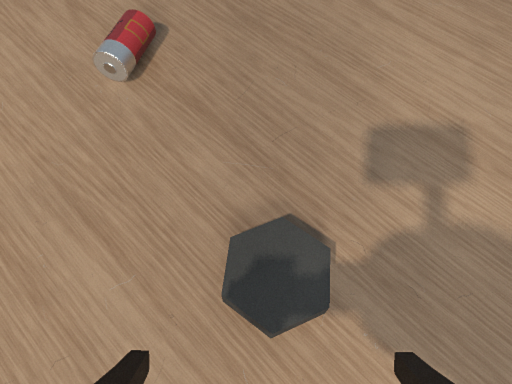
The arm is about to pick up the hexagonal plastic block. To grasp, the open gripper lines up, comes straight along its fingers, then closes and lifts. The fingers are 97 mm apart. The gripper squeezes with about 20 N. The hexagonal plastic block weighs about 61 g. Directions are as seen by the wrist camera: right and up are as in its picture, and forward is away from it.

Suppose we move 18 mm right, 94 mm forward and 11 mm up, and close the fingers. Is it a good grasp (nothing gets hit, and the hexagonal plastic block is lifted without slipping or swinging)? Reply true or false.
true
